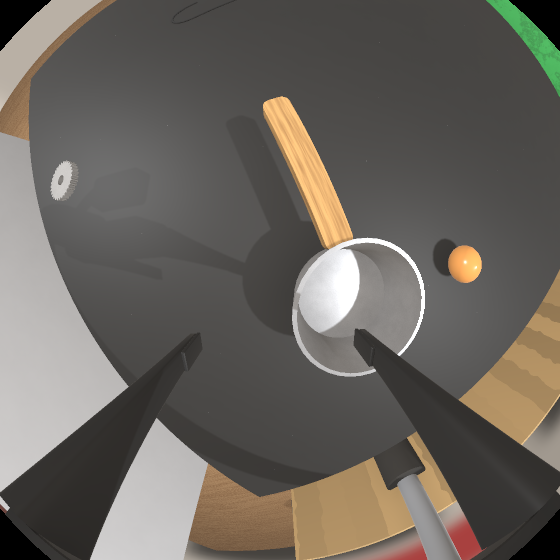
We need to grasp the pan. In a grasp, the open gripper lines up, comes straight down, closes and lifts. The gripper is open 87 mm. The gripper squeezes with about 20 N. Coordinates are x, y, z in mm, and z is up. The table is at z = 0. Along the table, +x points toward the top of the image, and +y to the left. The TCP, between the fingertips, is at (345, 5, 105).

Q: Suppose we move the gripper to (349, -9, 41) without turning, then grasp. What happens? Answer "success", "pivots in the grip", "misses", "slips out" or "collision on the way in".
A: success

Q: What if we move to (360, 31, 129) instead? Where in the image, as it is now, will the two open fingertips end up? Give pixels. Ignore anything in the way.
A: (137, 329) and (318, 331)

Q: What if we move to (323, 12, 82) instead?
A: (204, 355) and (329, 353)

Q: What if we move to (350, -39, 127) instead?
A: (278, 354) and (438, 337)

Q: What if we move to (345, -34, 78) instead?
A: (270, 325) and (391, 318)

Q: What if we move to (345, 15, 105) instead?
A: (185, 339) and (336, 338)

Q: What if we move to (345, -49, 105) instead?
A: (296, 342) and (427, 329)

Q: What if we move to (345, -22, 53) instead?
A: (254, 313) and (363, 309)

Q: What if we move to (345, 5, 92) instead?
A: (207, 332) and (347, 329)
